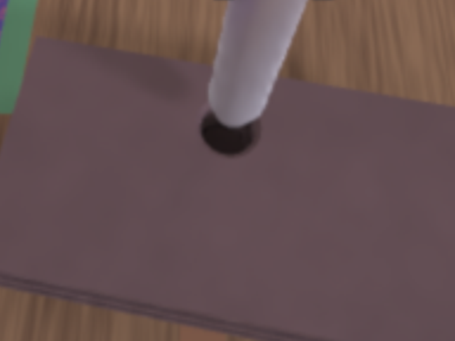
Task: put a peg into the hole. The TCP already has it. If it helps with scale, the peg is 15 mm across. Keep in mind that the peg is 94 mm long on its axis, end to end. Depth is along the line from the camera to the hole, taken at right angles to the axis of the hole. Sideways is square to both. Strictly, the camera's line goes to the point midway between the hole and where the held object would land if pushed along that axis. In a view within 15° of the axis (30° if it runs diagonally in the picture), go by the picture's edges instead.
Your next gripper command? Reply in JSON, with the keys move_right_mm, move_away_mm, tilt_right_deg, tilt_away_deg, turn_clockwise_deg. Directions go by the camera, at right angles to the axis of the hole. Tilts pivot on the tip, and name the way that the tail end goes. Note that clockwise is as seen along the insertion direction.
{"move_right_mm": 0.2, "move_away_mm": -0.3, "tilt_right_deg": 0, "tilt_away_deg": 0, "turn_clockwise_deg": 0}
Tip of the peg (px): (232, 110)
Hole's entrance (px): (228, 126)
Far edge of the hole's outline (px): (235, 102)
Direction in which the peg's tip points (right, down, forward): [0.01, 0.51, 0.86]
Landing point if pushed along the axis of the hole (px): (227, 125)
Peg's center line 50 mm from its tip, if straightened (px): (263, 14)
